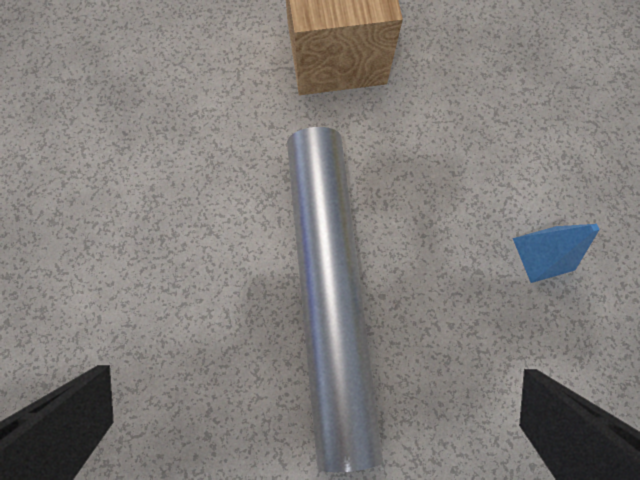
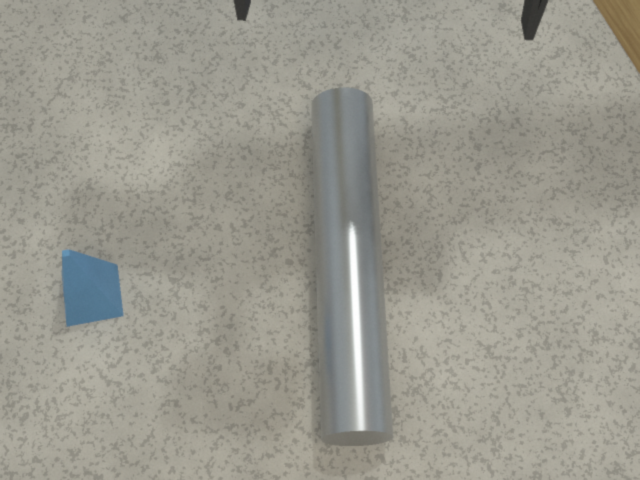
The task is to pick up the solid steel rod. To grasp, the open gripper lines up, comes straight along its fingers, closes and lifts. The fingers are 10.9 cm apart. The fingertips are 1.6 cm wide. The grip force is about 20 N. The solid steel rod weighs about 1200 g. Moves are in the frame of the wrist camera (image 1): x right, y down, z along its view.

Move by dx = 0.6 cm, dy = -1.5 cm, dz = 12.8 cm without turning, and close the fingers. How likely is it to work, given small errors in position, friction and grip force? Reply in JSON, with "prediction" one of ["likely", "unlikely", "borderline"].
{"prediction": "borderline"}

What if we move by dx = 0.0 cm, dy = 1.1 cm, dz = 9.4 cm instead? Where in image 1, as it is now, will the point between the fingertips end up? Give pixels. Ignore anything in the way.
(318, 352)
